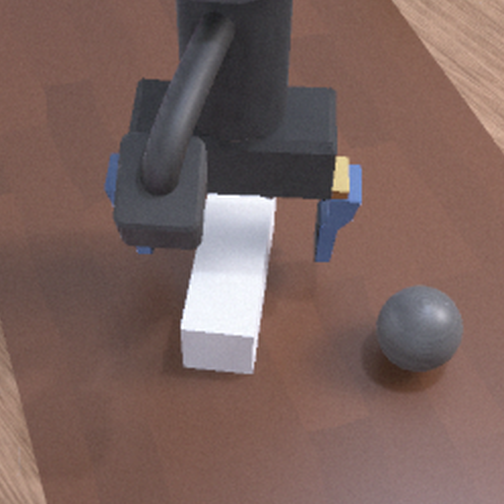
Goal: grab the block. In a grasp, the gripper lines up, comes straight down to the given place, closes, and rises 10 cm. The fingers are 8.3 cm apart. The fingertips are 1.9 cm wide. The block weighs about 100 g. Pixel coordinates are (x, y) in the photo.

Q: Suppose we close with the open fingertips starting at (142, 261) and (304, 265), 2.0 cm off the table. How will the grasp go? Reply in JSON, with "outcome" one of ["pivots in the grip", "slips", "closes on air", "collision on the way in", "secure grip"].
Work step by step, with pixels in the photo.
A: Way in: clear.
The fingers overlap it by 1.2 cm from their tips.
Width at the pads: 3.5 cm
Once gripped, the pads press on it head-on.
Weight: about 100 g
Center of mass: (231, 270), 0.2 cm horizontally from the middle of where it's gripped
The pads can hold that.
Answer: {"outcome": "secure grip"}
